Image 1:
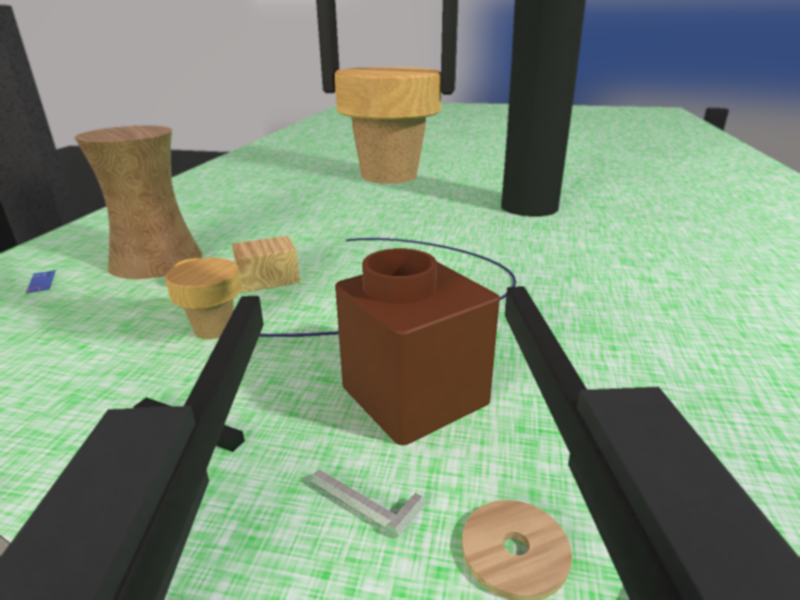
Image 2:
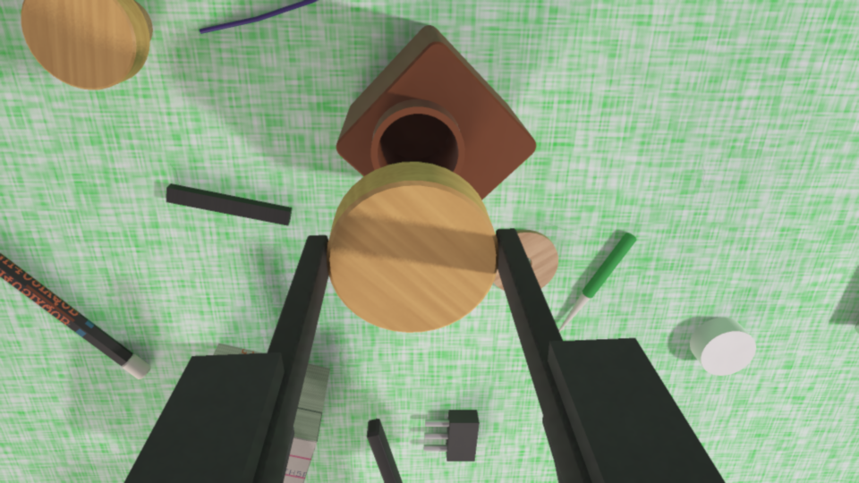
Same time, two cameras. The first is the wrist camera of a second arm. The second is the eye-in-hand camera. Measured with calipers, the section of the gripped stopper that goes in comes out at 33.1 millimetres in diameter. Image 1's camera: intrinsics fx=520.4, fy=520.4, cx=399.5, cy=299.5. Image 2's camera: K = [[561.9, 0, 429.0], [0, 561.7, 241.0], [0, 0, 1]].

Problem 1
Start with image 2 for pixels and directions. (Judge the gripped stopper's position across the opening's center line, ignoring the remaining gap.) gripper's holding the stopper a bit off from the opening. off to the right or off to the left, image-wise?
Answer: to the left
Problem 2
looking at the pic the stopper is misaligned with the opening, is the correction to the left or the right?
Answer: to the right
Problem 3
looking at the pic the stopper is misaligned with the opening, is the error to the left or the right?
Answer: to the left
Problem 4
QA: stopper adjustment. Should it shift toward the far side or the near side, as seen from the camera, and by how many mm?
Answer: Near side, 2 mm
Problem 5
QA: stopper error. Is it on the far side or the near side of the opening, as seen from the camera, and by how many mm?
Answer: Far side, 2 mm
